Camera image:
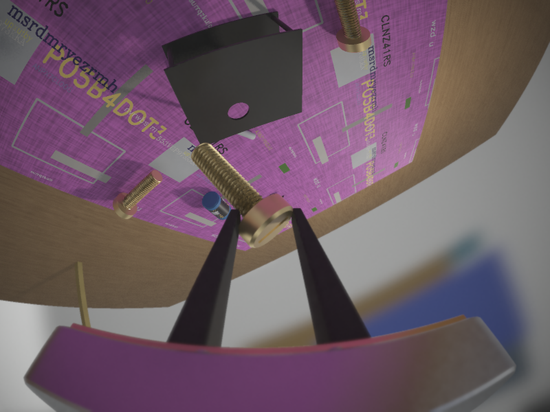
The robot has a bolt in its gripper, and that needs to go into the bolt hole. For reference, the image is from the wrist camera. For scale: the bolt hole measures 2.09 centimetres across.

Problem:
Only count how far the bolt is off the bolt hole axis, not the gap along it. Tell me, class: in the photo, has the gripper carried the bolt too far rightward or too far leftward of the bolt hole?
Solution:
It has carried it too far leftward.
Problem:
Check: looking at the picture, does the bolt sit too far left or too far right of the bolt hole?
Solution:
Too far left
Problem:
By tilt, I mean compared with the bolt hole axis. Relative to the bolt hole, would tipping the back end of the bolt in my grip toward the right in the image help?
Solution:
No
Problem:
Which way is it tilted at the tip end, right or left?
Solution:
left
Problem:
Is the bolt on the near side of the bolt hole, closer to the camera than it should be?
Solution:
Yes
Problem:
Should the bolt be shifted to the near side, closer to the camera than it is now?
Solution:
No
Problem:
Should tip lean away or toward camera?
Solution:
away
